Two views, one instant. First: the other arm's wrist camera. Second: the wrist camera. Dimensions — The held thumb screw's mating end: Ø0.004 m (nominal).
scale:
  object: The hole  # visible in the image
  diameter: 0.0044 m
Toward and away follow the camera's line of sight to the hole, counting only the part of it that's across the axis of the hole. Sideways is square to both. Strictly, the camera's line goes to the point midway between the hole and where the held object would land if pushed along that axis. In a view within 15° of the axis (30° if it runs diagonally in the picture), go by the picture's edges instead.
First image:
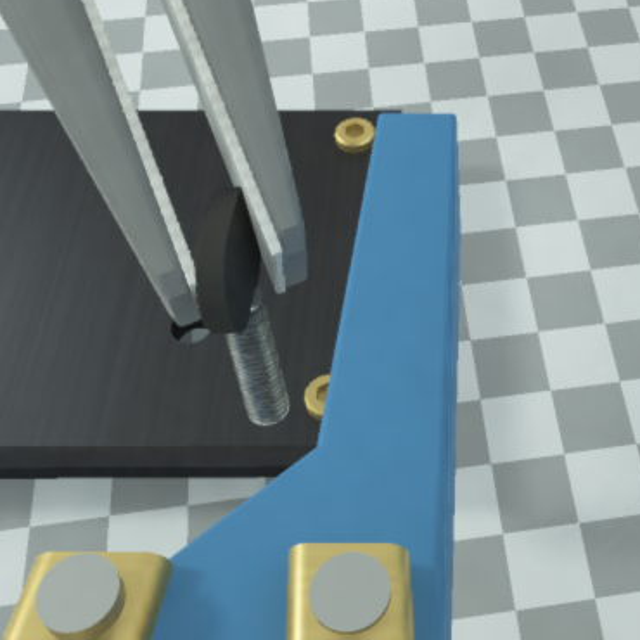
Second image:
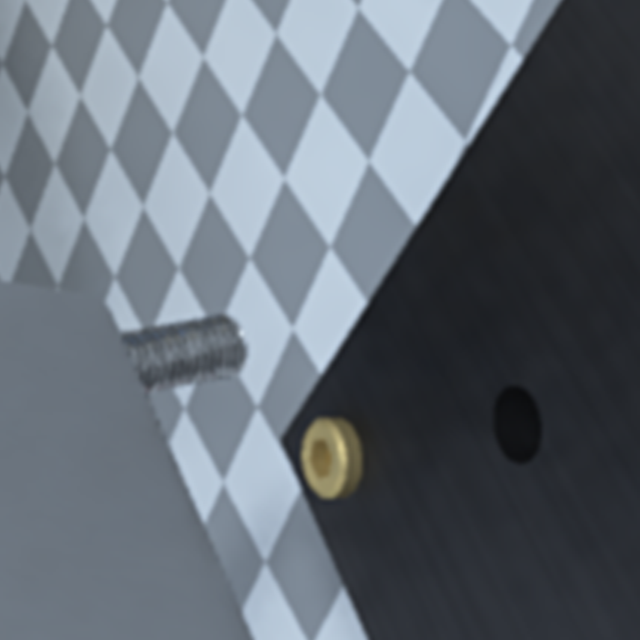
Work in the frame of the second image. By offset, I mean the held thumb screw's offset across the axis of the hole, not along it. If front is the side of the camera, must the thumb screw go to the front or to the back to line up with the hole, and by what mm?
To the front, 18.0 mm.
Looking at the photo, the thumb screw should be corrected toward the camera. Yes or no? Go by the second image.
Yes
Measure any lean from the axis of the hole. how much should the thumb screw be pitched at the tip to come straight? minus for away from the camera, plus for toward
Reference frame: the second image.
+9.2°
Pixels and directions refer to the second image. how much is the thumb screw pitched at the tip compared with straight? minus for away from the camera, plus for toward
-9.2°
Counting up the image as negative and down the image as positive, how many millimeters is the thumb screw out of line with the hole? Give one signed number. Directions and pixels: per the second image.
-5.3 mm
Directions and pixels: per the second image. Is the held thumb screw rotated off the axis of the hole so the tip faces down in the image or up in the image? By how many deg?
up, 6.8 degrees
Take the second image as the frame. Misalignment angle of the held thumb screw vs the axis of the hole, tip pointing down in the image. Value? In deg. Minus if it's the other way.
-6.8
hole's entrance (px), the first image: [191, 326]
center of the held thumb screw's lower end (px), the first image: [268, 410]
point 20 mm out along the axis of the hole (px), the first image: [150, 206]
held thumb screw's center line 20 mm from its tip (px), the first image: [226, 249]
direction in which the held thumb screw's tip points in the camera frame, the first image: [0.05, 0.78, 0.62]
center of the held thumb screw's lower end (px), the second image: [228, 344]
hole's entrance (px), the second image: [516, 424]
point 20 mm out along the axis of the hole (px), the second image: [217, 440]
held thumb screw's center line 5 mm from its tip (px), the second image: [168, 356]
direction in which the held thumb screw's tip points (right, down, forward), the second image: [0.78, 0.03, 0.63]
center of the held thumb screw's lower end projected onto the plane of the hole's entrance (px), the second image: [333, 342]
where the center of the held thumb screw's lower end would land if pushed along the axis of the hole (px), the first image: [280, 451]
